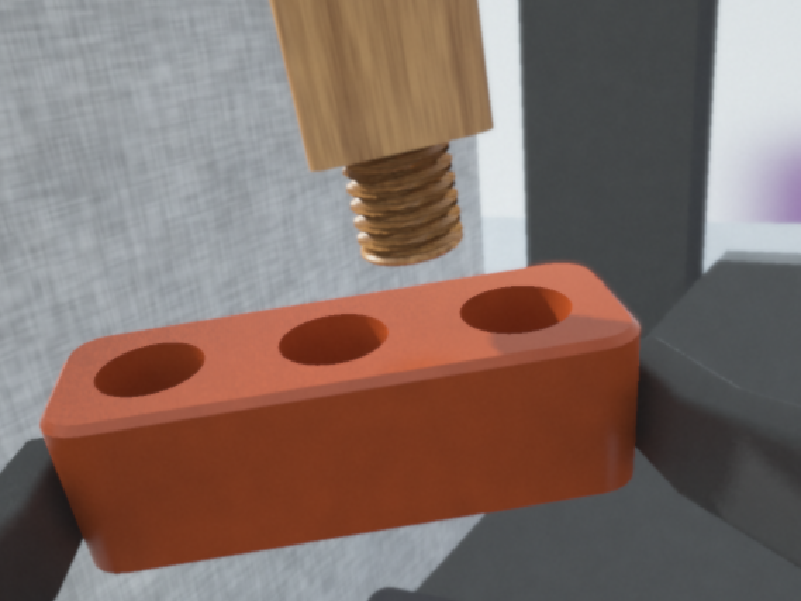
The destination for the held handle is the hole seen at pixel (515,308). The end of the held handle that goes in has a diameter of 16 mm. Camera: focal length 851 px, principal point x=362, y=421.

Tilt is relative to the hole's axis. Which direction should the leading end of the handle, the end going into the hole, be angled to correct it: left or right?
left
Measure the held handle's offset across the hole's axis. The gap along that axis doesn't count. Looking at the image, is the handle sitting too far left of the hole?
Yes
